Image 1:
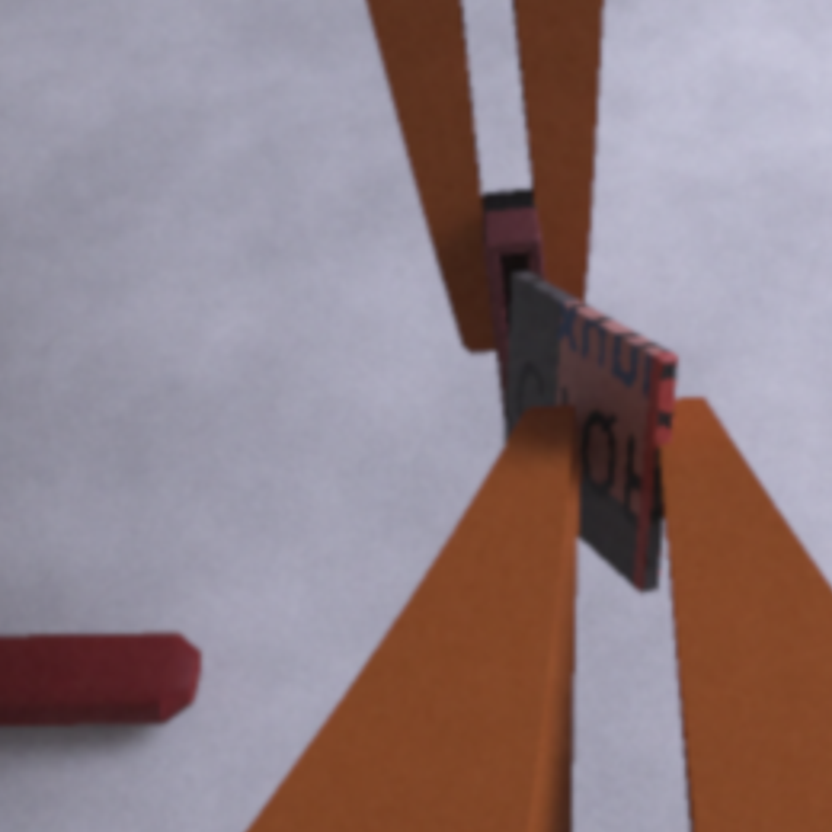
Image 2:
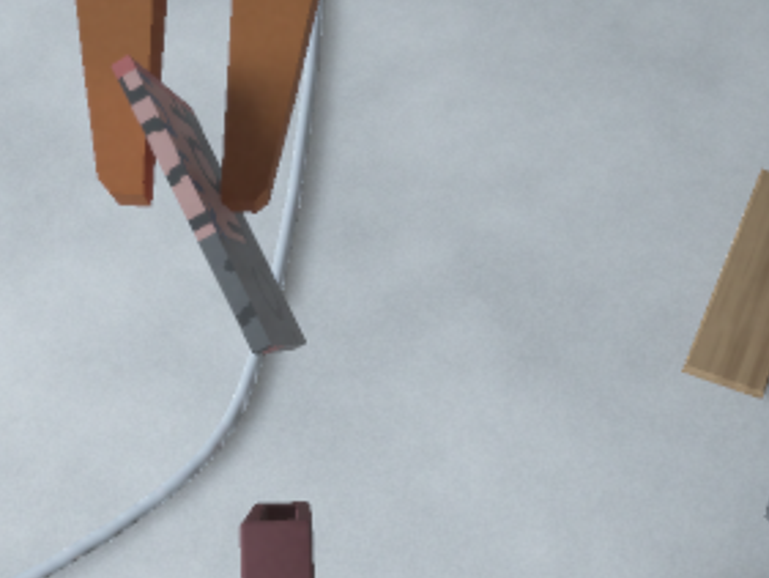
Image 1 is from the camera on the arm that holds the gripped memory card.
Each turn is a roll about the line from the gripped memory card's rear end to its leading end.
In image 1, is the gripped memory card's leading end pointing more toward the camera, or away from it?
away
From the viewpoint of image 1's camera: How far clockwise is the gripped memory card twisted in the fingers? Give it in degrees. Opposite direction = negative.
9
